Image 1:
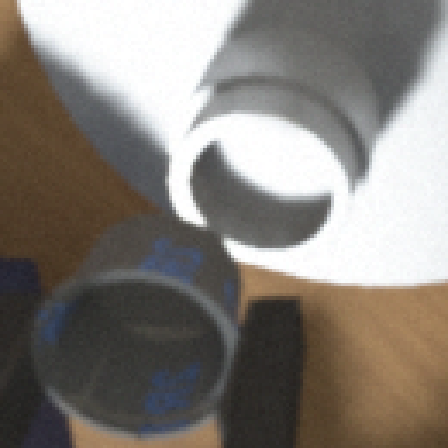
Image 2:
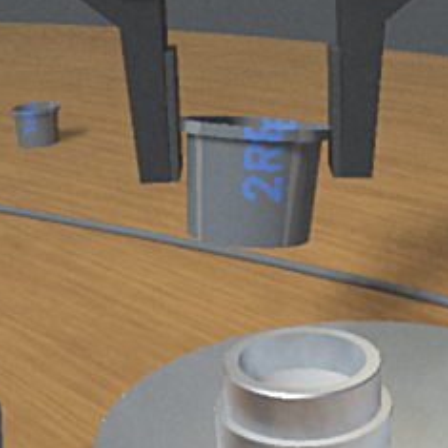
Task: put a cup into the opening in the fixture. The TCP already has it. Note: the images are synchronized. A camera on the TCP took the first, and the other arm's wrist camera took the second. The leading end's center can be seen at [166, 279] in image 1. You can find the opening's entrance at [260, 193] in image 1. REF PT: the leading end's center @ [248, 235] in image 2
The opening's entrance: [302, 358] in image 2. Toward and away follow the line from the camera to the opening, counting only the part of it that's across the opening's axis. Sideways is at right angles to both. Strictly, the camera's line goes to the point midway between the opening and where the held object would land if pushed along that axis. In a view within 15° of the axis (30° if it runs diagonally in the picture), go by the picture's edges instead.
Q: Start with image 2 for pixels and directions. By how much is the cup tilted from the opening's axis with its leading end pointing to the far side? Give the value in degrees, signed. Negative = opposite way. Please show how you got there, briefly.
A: If it were straight, the cup would be seen about 72° from end-on
It's seen about 79° from end-on
Its rear end leans 79 - 72 = 7° to the far side, so its leading end points to the near side
=> -7

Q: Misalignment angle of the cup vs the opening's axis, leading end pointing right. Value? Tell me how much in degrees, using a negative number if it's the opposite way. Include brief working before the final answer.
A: Leading end at [248, 235]
20 mm back along its center line: [254, 127]
If it were straight, that would be at [242, 128]
The difference has a component of 11.8 px right
At about 5.6 px/mm, that's 11.8 / 5.6 = 2.1 mm
Its rear end leans asin(2.1 / 20) = 6° that way, so its leading end points left
=> -6

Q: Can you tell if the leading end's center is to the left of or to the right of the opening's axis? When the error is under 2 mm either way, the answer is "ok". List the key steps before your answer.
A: Leading end at [248, 235], opening at [302, 358]
Gap along the axis ≈ 25.1 mm
Pushed straight in, it lands at [253, 358]
Its miss has a component of 48.6 px left
Scale that way ≈ 5.18 px/mm
Offset = 48.6 / 5.18 = 9.4 mm
=> left

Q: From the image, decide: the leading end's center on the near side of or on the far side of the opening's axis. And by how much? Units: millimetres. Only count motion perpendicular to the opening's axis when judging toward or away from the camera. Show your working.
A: Image 2: leading end at [248, 235], opening at [302, 358]
Image 1: leading end at [166, 279], opening at [260, 193]
Let g be the gap along the axis, d the offset away from image 2's camera, and s the offset to the right in image 2
s ≈ -9.4 mm
In image 2 it looks 22.7 mm out along the axis: 0.9 g + 0.43 d + 0.01 s = 22.7
In image 1 it looks 16.9 mm out along the axis: 0.58 g - 0.76 d - 0.29 s = 16.9
Solving: g = 25.1 mm, d = 0.5 mm
=> 0.5 mm to the far side
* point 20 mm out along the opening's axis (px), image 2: [300, 260]
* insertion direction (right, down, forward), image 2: [0.06, 0.91, 0.41]
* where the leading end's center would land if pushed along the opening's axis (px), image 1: [205, 188]
